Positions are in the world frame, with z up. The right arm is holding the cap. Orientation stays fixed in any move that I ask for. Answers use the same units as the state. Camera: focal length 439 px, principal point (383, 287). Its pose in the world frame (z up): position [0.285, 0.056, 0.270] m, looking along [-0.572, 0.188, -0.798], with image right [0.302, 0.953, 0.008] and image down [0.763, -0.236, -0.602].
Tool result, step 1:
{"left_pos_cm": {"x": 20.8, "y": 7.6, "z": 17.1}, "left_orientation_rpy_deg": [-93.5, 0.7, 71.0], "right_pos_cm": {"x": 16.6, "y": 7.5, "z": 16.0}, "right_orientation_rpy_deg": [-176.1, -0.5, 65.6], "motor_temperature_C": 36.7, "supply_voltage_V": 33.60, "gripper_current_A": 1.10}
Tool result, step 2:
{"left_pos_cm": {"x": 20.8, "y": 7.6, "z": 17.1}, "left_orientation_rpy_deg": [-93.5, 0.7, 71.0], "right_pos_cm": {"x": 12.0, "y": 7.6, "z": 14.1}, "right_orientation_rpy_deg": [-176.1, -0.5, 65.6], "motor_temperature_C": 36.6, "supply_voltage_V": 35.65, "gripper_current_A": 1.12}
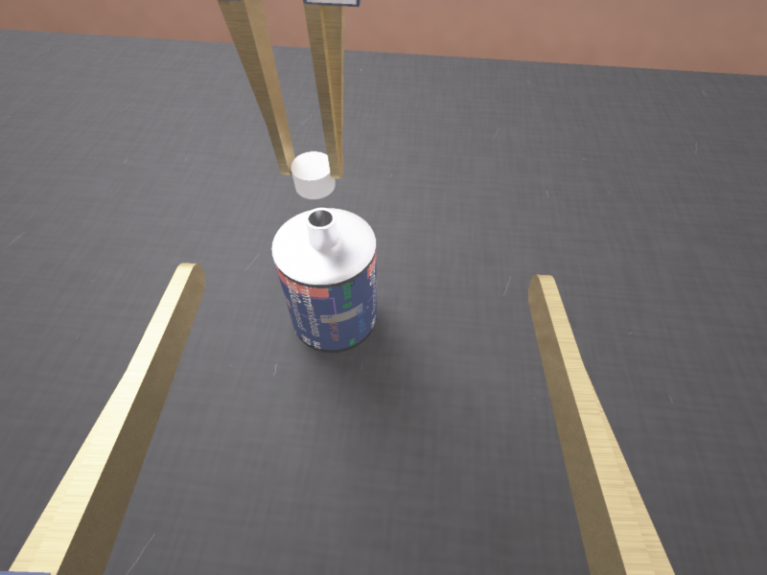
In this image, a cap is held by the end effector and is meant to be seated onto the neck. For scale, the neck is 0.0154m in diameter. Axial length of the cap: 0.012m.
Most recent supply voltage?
35.65 V
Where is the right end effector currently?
{"x": 12.0, "y": 7.6, "z": 14.1}
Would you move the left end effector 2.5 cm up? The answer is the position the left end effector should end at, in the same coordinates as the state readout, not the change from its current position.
{"x": 20.8, "y": 7.6, "z": 19.6}
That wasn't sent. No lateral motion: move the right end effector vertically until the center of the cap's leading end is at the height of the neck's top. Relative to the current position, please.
{"x": 0.0, "y": 0.0, "z": -1.8}
